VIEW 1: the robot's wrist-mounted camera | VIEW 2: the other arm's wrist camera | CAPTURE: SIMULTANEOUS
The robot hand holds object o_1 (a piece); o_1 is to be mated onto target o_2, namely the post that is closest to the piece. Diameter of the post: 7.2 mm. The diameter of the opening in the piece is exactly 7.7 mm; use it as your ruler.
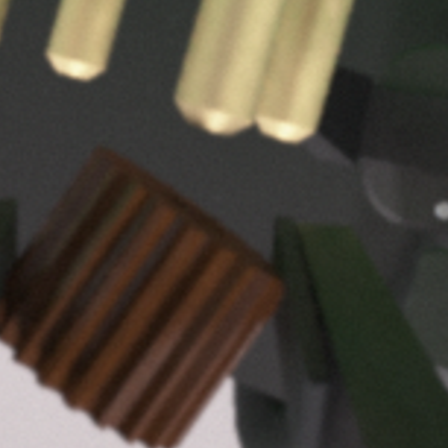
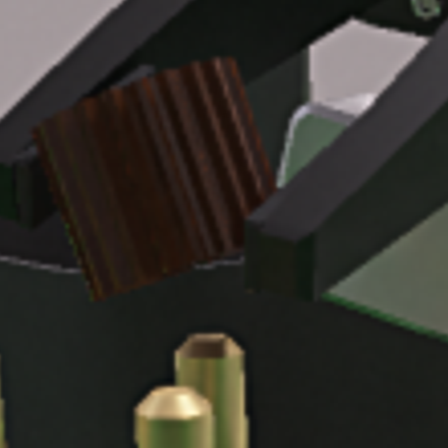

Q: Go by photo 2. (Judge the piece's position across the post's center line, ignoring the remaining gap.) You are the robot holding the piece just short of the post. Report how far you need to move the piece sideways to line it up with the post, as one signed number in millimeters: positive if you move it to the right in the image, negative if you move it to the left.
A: +1.3 mm
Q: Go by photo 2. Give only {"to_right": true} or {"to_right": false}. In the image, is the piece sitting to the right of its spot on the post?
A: {"to_right": false}
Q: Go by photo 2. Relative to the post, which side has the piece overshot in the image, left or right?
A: Left
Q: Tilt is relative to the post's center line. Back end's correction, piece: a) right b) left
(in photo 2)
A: a
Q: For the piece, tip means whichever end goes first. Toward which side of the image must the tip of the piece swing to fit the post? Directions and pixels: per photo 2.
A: Left
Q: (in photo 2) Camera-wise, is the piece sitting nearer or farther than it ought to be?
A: nearer
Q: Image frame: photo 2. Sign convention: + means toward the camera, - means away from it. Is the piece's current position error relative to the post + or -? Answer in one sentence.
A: The error is +.
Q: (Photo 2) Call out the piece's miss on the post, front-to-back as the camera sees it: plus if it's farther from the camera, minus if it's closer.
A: -4.8 mm
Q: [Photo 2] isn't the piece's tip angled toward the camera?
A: yes
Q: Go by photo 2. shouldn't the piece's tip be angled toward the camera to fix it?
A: no
